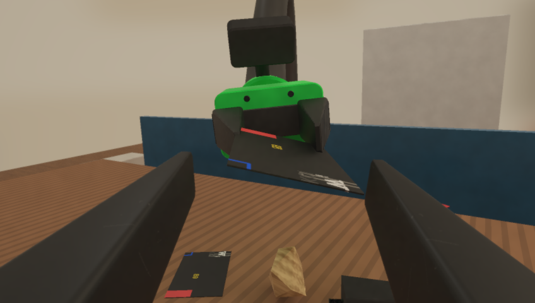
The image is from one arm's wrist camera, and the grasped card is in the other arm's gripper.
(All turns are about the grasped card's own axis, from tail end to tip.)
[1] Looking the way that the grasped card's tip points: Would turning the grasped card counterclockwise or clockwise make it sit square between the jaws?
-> clockwise
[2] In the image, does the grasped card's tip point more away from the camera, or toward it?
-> toward
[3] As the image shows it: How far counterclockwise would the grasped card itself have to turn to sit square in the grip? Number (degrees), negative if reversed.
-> 19
